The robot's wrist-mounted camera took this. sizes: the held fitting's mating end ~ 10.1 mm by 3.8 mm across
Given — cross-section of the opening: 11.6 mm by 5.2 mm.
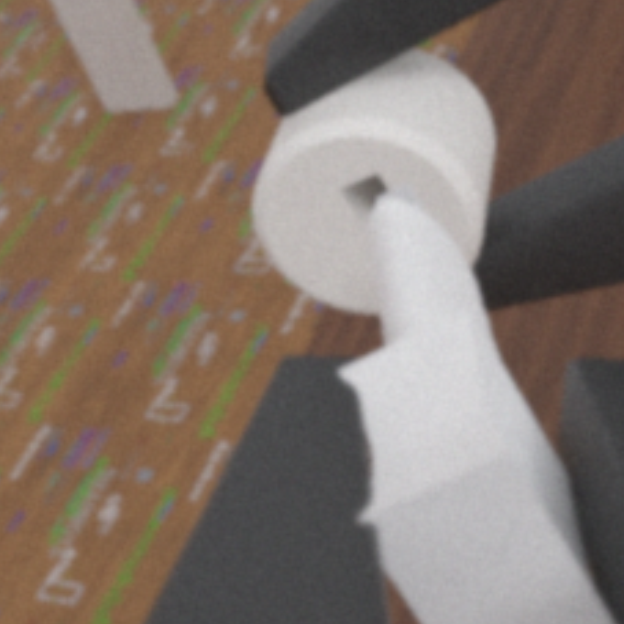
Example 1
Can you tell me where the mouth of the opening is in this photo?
(382, 219)

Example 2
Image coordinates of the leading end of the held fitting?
(413, 225)

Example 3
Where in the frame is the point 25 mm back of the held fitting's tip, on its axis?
(441, 341)

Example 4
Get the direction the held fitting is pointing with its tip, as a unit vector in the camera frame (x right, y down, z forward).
[0.03, -0.42, 0.91]

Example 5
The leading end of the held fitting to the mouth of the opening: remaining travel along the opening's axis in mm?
12.3 mm

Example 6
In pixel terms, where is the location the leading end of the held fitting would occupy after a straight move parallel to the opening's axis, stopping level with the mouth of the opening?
(425, 169)

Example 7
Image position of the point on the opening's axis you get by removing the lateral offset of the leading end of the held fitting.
(367, 276)

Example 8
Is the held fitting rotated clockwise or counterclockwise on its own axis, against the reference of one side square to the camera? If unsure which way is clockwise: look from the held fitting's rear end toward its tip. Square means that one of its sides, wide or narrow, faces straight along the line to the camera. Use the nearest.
Counterclockwise

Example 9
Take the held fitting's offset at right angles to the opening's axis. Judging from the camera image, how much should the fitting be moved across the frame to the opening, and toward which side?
3.5 mm toward the left

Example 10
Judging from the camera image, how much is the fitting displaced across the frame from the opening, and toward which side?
3.5 mm toward the right

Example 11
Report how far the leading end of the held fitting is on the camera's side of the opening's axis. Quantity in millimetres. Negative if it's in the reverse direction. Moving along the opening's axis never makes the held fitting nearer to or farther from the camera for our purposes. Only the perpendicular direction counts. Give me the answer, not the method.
8.0

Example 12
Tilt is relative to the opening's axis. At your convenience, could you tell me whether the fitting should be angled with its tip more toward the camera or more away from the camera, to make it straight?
Toward

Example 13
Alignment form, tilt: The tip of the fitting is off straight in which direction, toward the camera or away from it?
The tip is off straight by 9° away from the camera.

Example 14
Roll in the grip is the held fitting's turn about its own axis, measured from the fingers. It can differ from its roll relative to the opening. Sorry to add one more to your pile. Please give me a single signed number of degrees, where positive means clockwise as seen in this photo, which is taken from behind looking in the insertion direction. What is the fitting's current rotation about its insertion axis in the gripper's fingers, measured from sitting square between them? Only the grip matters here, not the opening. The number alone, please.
-31
